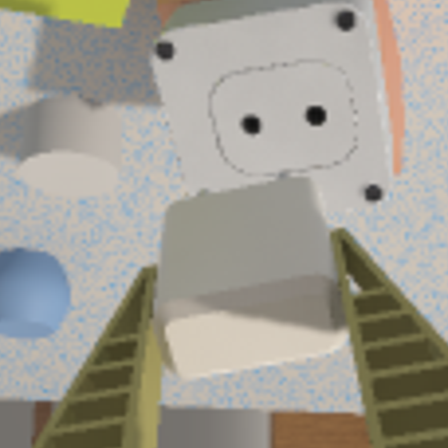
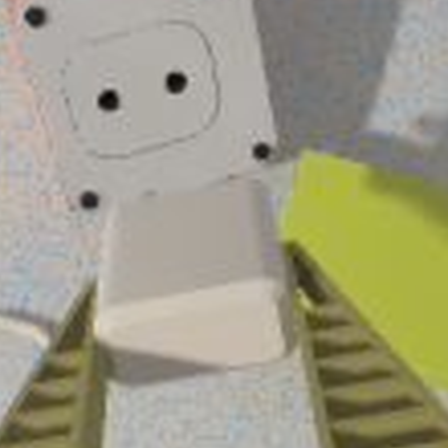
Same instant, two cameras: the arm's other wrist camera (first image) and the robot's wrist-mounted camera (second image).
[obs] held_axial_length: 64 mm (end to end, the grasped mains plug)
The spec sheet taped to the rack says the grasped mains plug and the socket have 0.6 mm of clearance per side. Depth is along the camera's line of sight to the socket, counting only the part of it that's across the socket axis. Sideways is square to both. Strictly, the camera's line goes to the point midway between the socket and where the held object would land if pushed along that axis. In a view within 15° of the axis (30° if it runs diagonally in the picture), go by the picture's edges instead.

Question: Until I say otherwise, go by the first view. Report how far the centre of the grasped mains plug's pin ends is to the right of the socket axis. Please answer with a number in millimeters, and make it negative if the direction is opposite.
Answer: -4.4
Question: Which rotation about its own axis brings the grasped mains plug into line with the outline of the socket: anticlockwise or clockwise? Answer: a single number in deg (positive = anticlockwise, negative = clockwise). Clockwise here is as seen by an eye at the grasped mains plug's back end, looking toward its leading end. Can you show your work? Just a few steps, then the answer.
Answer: Across its leading end, its midline runs from [197, 197] to [292, 178]
Matched to the socket, that would run from [197, 198] to [292, 178]
So it's rolled about 0°
So: 0
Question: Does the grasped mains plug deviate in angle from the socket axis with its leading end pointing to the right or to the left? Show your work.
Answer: Leading end at [244, 188]
50 mm back along its center line: [248, 296]
If it were straight, that would be at [204, 309]
The difference has a component of 38.6 px to the right
At about 5.1 px/mm, that's 38.6 / 5.1 = 7.6 mm
Its back end leans asin(7.6 / 50) = 9° that way, so its leading end points to the left
So: Left
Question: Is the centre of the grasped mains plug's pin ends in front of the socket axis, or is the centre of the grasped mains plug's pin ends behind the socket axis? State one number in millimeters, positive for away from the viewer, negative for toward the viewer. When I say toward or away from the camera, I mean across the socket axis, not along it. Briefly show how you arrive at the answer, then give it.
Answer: The first view: leading end at [244, 188], socket at [283, 120]
The second view: leading end at [190, 191], socket at [142, 91]
Let g be the gap along the axis, d the offset away from the first view's camera, and s the offset to the right in the first view
s ≈ -4.4 mm
In the first view it looks 17.8 mm out along the axis: 0.43 g + 0.9 d + 0.02 s = 17.8
In the second view it looks 24.7 mm out along the axis: 0.29 g - 0.7 d - 0.65 s = 24.7
Solving: g = 57.3 mm, d = -7.5 mm
So: -7.5
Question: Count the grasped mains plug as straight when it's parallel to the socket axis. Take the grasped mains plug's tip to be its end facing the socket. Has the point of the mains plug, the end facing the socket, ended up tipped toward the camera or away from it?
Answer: Away from it
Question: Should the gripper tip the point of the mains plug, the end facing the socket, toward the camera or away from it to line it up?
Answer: Toward the camera
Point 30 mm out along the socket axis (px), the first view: [268, 168]
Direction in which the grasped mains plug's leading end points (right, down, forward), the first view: [0.01, -0.53, 0.85]
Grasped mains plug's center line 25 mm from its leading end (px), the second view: [192, 241]
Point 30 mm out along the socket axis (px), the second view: [160, 123]
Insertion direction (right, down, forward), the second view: [-0.17, -0.46, 0.87]
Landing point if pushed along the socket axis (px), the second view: [151, 120]
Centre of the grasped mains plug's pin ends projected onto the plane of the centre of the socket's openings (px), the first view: [275, 93]
